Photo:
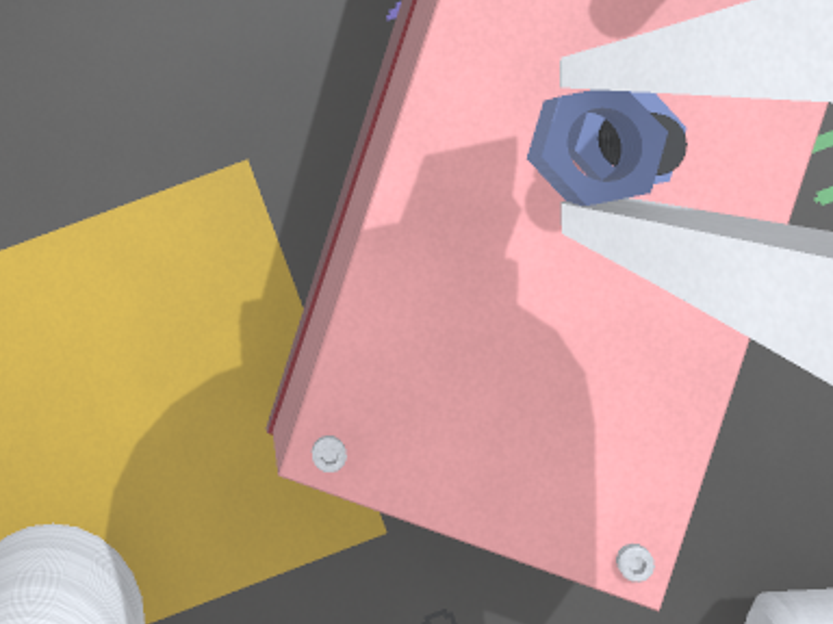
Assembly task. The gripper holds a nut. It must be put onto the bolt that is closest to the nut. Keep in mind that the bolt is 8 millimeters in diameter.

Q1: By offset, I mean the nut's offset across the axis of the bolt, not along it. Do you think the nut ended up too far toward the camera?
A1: Yes
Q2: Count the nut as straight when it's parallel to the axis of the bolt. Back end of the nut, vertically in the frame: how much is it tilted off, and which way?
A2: 7°, up
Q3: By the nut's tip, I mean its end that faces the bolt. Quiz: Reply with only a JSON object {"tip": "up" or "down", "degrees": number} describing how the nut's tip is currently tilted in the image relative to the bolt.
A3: {"tip": "down", "degrees": 7}
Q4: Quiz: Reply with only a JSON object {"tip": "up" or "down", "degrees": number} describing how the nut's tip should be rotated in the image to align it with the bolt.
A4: {"tip": "up", "degrees": 7}
